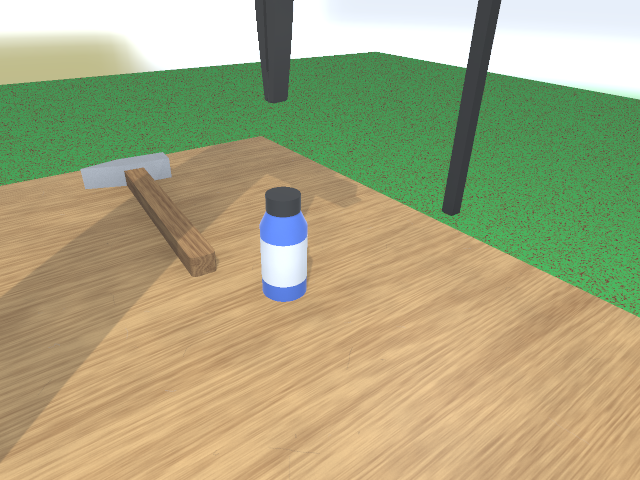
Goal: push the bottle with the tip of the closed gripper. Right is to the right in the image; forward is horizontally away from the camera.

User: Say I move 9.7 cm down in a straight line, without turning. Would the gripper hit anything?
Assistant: Yes
